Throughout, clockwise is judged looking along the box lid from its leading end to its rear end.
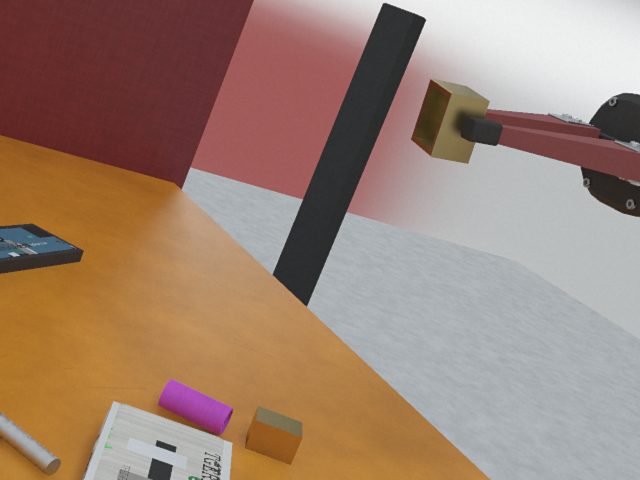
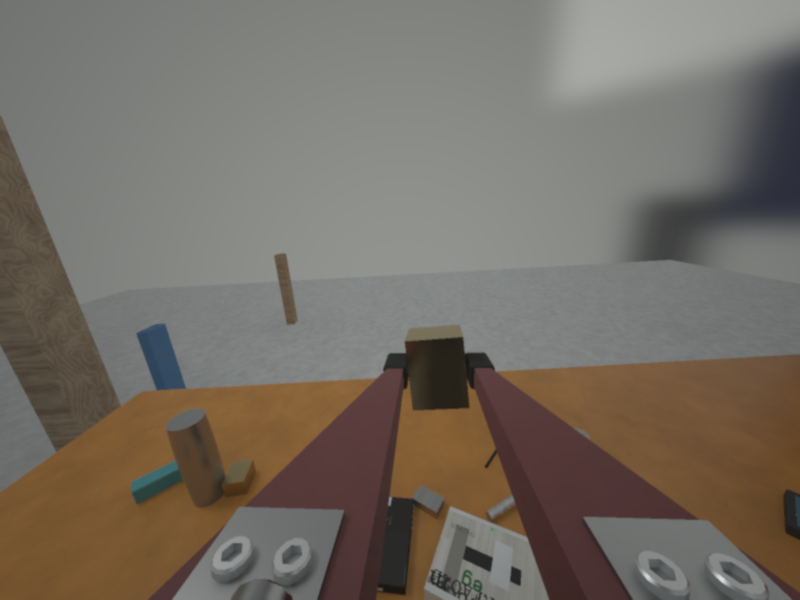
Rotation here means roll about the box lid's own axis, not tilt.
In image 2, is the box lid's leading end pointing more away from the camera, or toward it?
away

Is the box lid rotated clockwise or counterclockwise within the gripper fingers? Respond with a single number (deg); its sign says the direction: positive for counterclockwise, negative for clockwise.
-5
